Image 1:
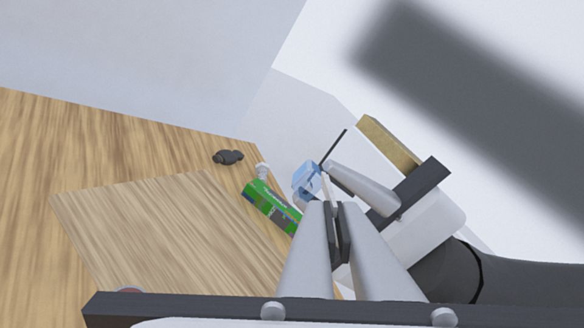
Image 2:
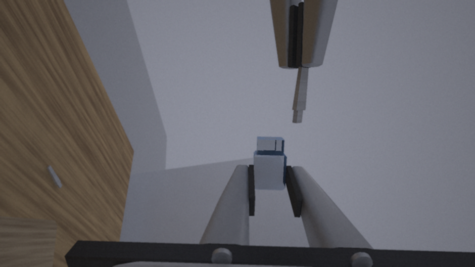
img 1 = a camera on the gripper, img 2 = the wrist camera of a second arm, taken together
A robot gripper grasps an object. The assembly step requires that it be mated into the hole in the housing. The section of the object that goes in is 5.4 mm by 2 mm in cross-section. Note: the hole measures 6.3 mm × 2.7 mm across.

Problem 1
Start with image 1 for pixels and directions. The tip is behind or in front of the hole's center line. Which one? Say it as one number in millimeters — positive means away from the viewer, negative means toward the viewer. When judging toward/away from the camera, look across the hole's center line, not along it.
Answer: -10.5

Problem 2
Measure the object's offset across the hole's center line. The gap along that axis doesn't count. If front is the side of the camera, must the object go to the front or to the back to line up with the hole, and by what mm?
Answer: To the back, 10.5 mm.

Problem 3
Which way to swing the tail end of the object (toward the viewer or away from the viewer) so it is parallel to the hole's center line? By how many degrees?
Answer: Toward, 1°

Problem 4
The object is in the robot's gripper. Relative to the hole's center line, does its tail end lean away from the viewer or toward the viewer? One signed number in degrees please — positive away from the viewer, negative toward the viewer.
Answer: 1

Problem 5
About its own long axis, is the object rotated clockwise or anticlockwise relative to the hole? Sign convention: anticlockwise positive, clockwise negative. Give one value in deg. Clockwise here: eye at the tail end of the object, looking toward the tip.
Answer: 41

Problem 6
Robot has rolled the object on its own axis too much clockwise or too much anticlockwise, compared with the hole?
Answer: anticlockwise
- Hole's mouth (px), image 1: (307, 190)
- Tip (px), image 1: (323, 176)
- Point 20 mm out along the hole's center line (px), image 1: (308, 210)
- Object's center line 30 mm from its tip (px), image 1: (333, 208)
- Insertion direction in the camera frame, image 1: [0.02, -0.35, 0.94]
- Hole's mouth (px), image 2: (270, 138)
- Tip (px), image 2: (297, 122)
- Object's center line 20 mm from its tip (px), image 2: (302, 80)
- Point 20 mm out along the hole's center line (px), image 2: (272, 96)
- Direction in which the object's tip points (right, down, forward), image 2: [-0.06, 0.97, 0.21]
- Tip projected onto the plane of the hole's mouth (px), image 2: (296, 138)
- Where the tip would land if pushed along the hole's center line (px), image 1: (322, 170)
